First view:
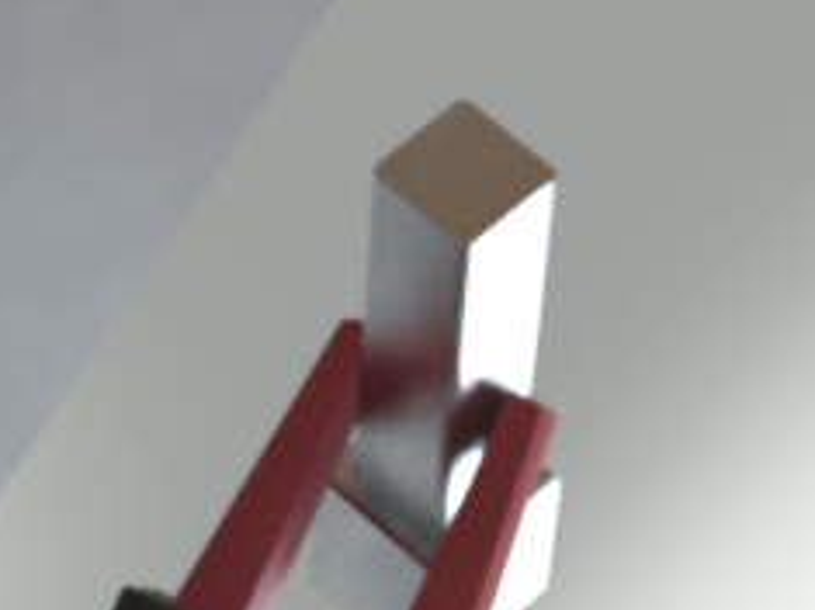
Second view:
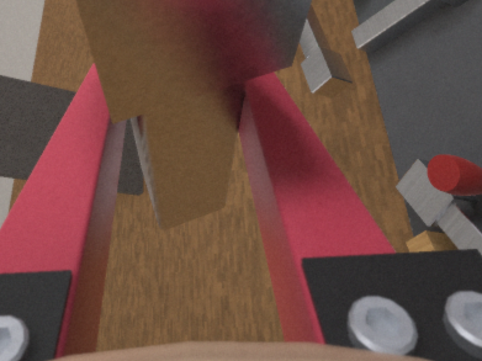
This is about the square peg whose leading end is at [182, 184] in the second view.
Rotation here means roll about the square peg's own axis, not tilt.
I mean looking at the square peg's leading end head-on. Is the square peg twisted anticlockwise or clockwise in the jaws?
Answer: Clockwise

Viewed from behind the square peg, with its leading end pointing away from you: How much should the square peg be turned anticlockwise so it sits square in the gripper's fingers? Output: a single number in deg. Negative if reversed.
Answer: -17

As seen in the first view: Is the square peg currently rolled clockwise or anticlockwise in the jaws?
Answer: Clockwise
